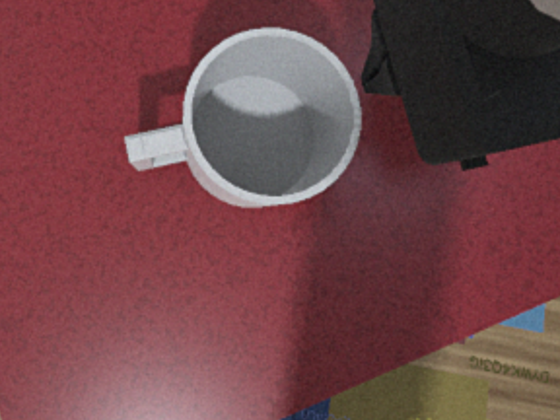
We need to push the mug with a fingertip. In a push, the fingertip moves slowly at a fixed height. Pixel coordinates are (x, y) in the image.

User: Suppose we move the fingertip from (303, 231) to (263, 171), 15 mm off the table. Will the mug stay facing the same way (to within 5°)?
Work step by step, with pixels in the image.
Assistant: In the image, it goes mostly up.
The center of mass is at (247, 131). Projected to the push's height, it's at (242, 137).
The push's line passes through the center of mass.
Pushing up, through the center of mass, slides it with almost no turn.
Answer: Yes.
